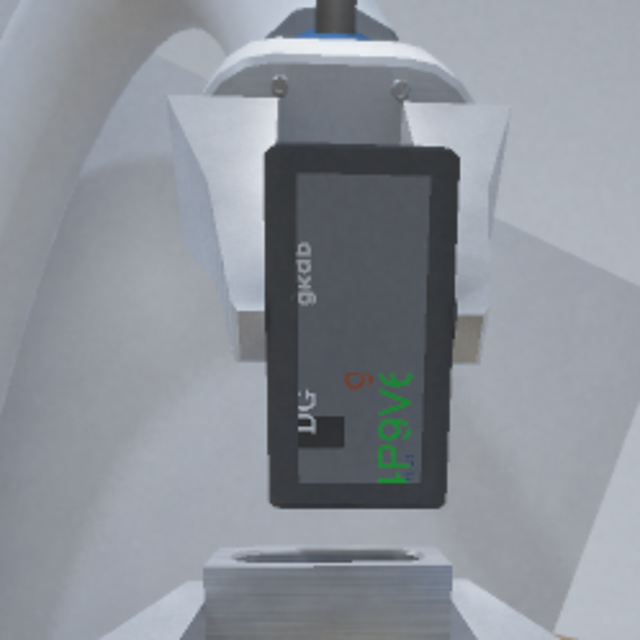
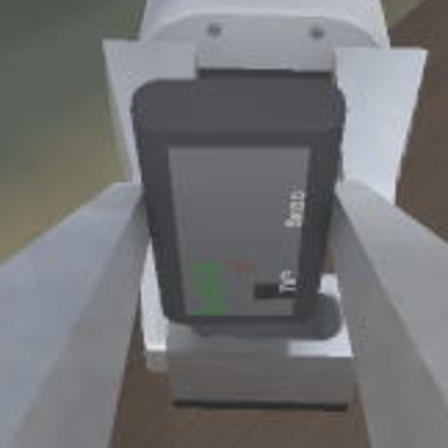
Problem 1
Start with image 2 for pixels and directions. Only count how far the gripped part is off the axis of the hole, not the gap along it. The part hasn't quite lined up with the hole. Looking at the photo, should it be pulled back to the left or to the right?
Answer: It should be pulled back to the right.

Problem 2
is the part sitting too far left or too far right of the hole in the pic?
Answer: too far left

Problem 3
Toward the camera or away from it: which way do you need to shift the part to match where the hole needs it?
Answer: Away

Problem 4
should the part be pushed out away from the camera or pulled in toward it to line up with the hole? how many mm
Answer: pushed out away from the camera, 3.5 mm

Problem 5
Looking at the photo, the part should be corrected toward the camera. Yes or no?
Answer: No
